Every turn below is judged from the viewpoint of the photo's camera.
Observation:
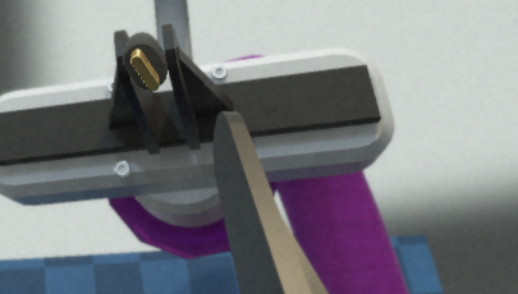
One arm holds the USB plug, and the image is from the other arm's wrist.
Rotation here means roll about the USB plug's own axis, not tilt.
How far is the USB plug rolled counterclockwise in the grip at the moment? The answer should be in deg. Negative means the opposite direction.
+24
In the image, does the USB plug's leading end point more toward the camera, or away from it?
Toward
